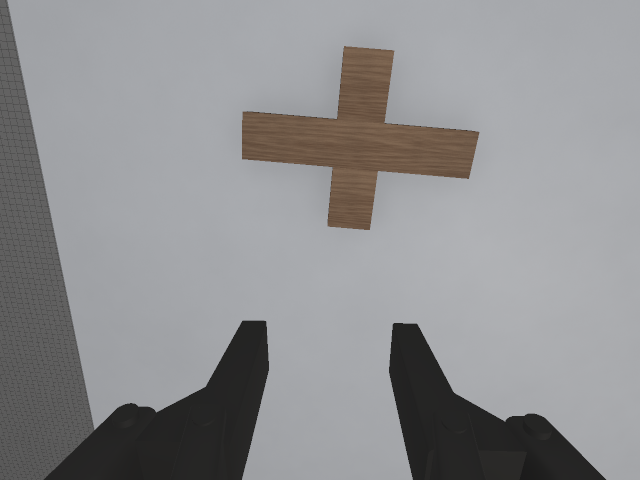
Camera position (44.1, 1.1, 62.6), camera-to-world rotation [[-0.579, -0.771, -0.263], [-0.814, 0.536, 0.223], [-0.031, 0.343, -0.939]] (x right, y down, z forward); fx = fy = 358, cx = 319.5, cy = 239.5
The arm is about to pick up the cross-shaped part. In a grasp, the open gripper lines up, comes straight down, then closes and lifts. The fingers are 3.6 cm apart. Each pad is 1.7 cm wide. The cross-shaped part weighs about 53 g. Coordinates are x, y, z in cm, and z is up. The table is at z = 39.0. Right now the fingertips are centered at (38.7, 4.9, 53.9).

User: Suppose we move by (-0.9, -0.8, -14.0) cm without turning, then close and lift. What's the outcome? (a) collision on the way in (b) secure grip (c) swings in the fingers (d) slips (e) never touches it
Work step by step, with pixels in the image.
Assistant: Open fingertips: (320, 218) and (374, 218)
Their height above the table: 0.8 cm
Way in: clear.
The fingers overlap it by 0.6 cm from their tips.
Width at the pads: 2.8 cm
Once gripped, the pads press on it head-on.
Weight: about 53 g
Center of mass: (357, 144), 4.7 cm horizontally from the middle of where it's gripped
The pads can hold that.
Answer: b

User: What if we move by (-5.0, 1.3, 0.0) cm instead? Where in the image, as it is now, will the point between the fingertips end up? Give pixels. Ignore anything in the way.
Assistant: (381, 468)

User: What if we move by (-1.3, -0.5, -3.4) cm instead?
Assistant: (359, 311)

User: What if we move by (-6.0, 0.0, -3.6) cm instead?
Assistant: (408, 390)
